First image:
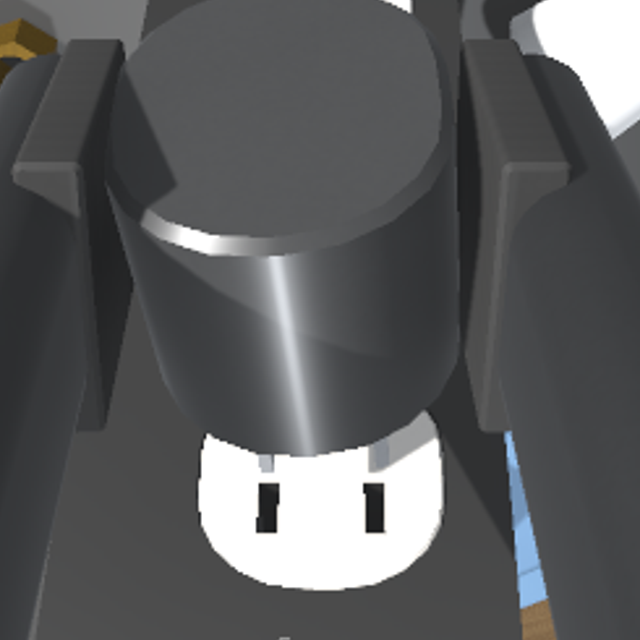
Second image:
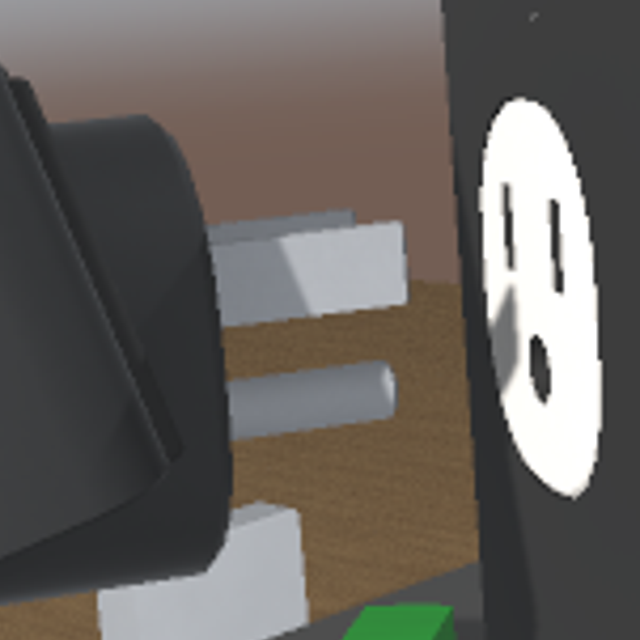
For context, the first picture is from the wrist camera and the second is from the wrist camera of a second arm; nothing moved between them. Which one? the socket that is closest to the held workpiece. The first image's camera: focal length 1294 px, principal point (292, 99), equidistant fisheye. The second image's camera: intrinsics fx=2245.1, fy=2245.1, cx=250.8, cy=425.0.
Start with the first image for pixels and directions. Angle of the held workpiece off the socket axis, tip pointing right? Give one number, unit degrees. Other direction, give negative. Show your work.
Tip at (324, 412)
30 mm back along its center line: (296, 232)
If it were straight, that would be at (319, 230)
The difference has a component of 23.3 px left
At about 10.29 px/mm, that's 23.3 / 10.29 = 2.3 mm
Its tail end leans asin(2.3 / 30) = 4° that way, so its tip points right
Answer: 4
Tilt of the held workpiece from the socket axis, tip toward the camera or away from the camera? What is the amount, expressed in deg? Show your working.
Tip at (324, 412)
30 mm back along its center line: (296, 232)
If it were straight, that would be at (319, 230)
The difference has a component of 0.8 px toward the camera
At about 7.39 px/mm, that's 0.8 / 7.39 = 0.1 mm
Its tail end leans asin(0.1 / 30) = 0° that way
Answer: 0°
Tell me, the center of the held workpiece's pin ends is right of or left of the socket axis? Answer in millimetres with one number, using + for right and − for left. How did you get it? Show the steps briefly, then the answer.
Tip at (324, 412), socket at (321, 472)
Gap along the axis ≈ 12.4 mm
Pushed straight in, it lands at (325, 471)
Its miss has a component of 3.9 px right
Scale that way ≈ 8.24 px/mm
Offset = 3.9 / 8.24 = 0.5 mm
Answer: 0.5
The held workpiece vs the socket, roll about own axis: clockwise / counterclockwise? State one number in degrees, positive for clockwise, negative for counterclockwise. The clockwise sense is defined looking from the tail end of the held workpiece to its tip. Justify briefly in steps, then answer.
Across its tip, its midline runs from (262, 416) to (386, 408)
Matched to the socket, that would run from (262, 414) to (386, 409)
So it's rolled about 2° counterclockwise
Answer: -2
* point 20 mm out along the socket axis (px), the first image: (319, 372)
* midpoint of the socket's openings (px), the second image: (535, 298)
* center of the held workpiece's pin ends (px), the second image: (385, 316)
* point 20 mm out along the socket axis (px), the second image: (295, 328)
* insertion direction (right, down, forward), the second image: [0.98, -0.13, 0.16]
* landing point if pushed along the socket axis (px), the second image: (533, 298)
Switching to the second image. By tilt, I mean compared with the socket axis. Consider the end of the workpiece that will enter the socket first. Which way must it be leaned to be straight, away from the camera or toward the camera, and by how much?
Toward the camera, 4°
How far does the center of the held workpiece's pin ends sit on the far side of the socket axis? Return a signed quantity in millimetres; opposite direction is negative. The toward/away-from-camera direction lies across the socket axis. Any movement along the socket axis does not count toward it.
0.5
